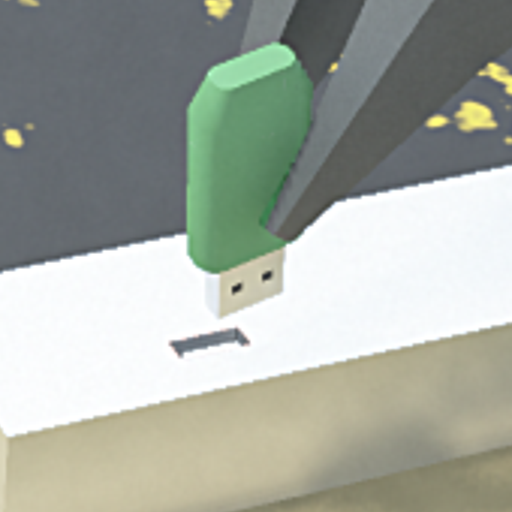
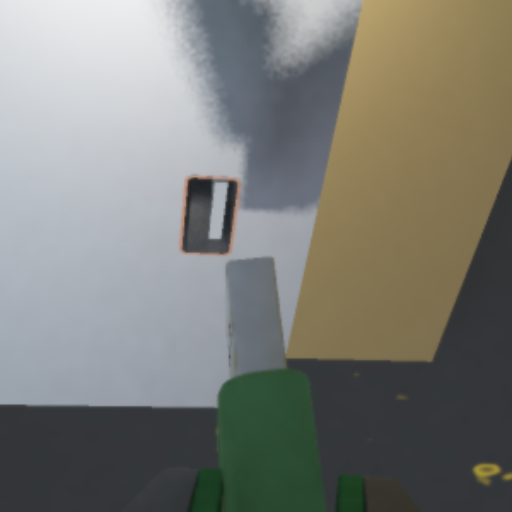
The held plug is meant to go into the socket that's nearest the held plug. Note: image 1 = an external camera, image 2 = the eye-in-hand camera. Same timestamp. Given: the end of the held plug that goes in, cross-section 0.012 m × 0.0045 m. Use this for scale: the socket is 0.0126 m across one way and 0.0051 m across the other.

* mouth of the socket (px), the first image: (209, 343)
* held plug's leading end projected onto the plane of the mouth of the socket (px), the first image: (236, 353)
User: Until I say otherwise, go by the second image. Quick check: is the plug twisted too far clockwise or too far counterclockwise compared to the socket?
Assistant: counterclockwise
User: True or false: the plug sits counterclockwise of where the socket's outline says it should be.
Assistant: True.
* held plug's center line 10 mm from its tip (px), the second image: (258, 384)
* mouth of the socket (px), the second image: (209, 217)
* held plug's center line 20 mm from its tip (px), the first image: (247, 204)
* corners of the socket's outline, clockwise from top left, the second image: (188, 176), (238, 179), (228, 253), (181, 251)
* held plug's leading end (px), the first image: (243, 299)
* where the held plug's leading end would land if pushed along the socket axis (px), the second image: (250, 202)
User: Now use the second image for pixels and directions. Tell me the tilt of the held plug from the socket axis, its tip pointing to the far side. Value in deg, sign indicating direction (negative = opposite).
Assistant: -10
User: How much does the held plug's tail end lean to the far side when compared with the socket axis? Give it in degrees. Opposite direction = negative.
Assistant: 10
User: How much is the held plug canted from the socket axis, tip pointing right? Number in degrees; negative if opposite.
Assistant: -7
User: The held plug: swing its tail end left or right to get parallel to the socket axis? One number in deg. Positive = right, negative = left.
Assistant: -7
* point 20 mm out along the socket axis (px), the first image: (222, 237)
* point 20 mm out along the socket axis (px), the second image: (198, 388)
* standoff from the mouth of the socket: 10.5 mm
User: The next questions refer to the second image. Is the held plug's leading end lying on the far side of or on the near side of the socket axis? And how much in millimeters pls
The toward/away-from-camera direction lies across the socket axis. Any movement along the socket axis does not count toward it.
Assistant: 2.6 mm to the near side
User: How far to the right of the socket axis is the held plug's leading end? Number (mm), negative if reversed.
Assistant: 4.2
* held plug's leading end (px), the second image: (247, 285)
